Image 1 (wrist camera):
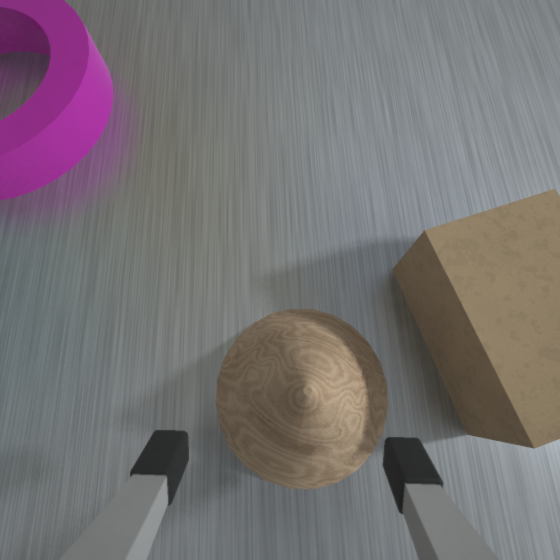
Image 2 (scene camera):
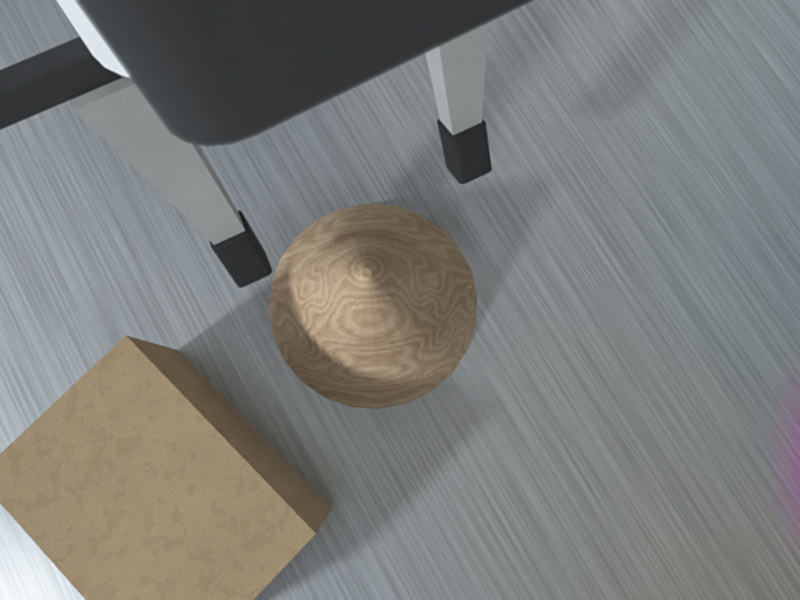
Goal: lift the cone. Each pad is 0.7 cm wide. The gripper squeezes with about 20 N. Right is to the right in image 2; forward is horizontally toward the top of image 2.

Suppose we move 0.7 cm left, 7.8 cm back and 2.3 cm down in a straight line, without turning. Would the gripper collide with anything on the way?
Yes.
